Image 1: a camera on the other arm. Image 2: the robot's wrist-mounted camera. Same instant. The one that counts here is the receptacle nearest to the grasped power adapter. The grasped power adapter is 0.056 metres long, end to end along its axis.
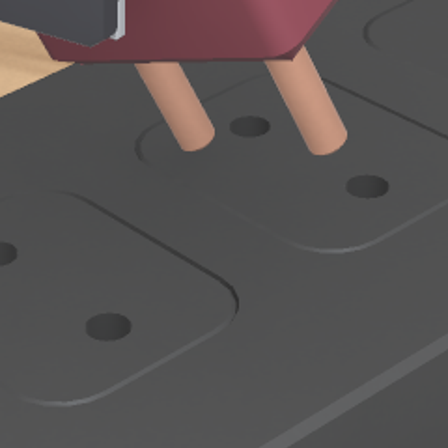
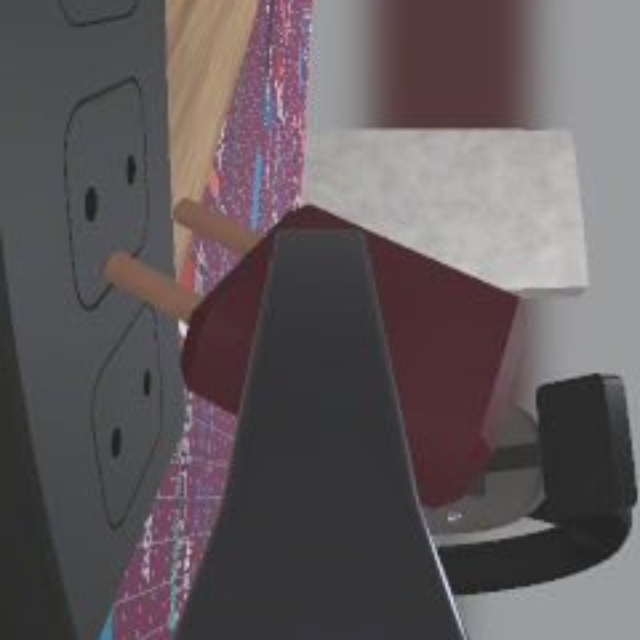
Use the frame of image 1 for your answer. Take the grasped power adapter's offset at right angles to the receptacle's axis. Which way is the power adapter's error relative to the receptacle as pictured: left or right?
Left
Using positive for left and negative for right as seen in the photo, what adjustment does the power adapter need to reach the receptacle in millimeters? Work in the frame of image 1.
-5 mm
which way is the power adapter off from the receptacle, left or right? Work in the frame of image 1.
left
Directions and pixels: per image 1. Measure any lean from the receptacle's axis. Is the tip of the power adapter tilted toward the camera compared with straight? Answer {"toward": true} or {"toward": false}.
{"toward": false}
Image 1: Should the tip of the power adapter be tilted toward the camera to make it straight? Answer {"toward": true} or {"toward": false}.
{"toward": true}
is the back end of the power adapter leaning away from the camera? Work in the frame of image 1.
no
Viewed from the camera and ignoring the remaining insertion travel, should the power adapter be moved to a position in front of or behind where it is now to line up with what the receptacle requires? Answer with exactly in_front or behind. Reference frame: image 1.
behind
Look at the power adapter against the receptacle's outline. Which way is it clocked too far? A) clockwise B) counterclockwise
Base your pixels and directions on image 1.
B
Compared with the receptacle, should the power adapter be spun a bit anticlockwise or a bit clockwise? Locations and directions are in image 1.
clockwise
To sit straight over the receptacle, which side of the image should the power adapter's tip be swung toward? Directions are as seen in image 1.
Left
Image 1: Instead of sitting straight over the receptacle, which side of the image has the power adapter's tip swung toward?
Right
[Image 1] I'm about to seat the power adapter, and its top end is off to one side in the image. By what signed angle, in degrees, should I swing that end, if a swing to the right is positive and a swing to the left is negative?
24°
